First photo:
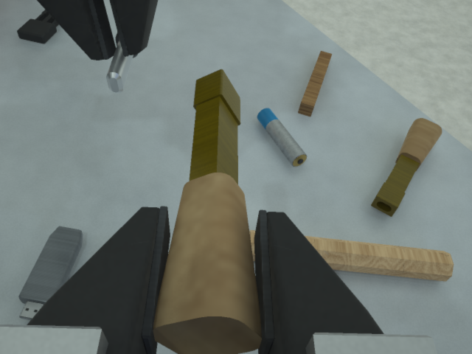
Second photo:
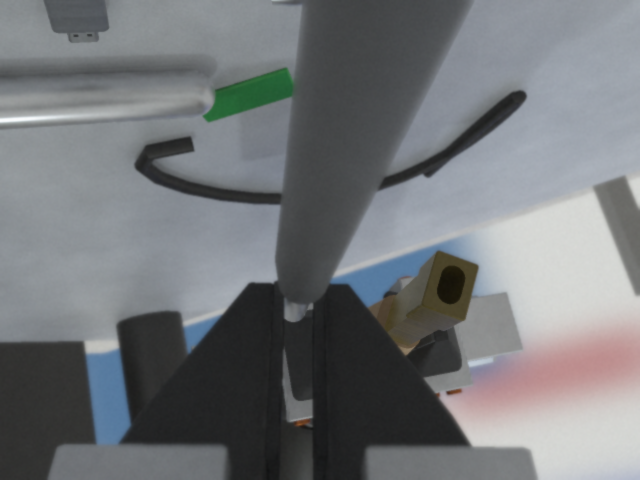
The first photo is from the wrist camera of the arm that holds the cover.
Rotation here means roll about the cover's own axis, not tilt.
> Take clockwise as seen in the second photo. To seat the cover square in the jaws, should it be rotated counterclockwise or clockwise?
counterclockwise
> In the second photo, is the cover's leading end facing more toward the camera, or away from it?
toward
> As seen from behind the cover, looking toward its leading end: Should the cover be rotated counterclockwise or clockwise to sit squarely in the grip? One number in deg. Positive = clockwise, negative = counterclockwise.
30
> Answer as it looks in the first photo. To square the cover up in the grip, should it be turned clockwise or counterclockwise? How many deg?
clockwise, 30 degrees
